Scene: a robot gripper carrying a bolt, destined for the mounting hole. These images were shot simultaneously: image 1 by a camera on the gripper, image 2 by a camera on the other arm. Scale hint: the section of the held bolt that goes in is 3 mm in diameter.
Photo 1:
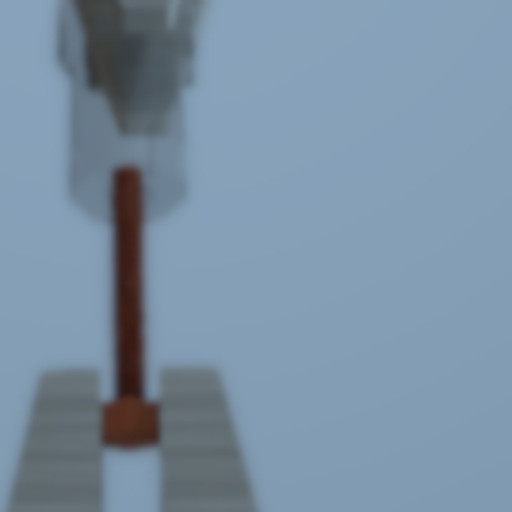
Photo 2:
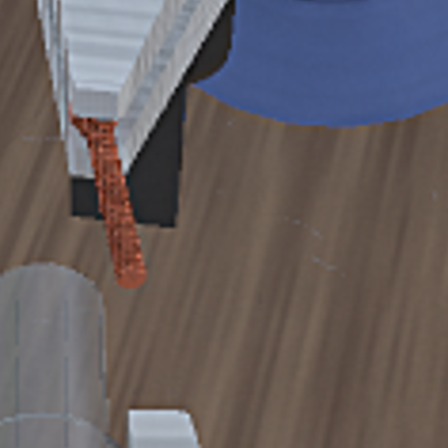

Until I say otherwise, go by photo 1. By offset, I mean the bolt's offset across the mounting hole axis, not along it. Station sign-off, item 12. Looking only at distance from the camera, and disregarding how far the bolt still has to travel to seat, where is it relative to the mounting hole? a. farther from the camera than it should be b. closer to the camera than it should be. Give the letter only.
b

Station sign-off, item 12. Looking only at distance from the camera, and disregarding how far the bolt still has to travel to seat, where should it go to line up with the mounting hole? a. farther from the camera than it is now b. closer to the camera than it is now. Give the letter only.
a

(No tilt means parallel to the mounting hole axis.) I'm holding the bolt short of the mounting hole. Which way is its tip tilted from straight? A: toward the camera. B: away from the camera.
A

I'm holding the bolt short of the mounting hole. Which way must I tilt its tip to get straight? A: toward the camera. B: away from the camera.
B

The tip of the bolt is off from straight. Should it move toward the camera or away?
away
